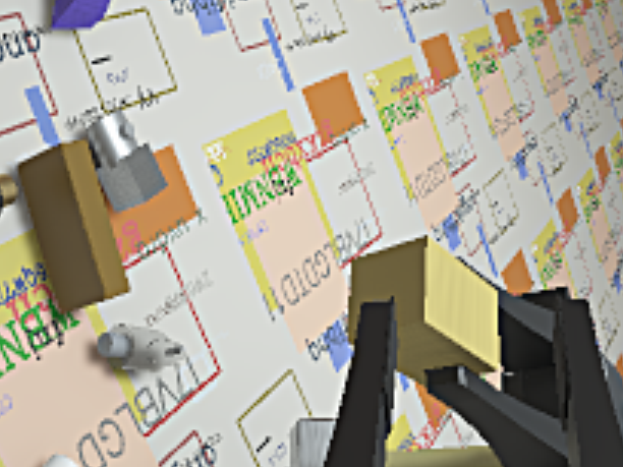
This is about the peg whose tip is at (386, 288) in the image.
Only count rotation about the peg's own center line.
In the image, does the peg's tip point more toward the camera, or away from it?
toward
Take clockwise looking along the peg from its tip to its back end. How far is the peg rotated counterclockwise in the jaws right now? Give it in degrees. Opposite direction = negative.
+1
